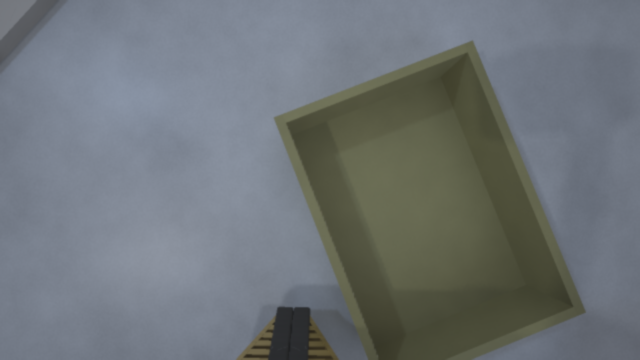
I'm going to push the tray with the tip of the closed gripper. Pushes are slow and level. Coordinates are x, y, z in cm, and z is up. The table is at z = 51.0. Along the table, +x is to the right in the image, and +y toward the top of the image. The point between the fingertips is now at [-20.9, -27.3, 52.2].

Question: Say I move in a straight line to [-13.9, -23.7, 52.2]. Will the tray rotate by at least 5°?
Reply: Yes

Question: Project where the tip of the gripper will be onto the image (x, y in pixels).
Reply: [441, 246]

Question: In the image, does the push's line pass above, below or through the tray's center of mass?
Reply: Below it
